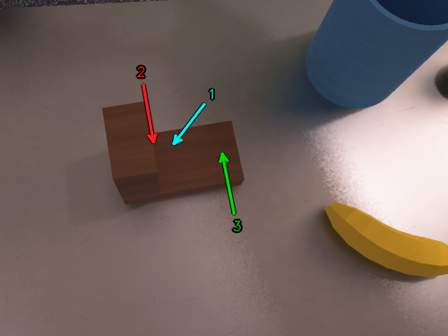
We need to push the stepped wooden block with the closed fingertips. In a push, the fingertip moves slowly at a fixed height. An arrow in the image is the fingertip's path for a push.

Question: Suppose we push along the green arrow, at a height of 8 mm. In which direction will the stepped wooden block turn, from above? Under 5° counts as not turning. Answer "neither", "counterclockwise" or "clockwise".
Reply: counterclockwise
